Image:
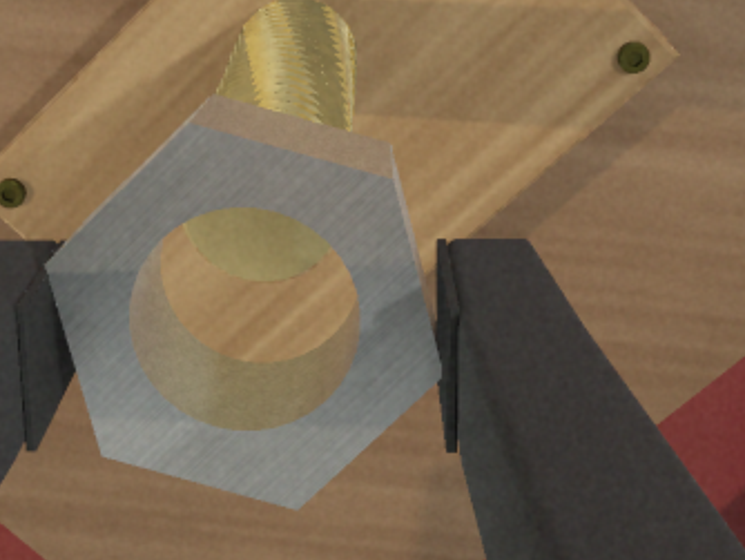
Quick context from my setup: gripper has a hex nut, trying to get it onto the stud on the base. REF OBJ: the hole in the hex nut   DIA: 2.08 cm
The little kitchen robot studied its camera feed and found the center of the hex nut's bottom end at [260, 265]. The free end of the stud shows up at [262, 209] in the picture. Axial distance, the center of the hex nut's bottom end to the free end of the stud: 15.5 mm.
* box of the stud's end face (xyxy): [184, 135, 340, 280]
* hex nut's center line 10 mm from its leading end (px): [251, 296]
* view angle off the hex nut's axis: 17 deg
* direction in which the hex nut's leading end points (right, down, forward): [0.04, -0.14, 0.99]
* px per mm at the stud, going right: 8.7
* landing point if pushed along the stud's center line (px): [273, 206]
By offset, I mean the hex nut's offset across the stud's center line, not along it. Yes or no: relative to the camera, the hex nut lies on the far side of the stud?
No
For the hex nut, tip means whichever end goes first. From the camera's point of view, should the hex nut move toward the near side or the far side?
Toward the far side.
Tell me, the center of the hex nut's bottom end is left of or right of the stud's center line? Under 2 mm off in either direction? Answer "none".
none
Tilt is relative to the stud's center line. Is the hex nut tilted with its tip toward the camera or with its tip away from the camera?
It's tilted 9° with its tip away from the camera.
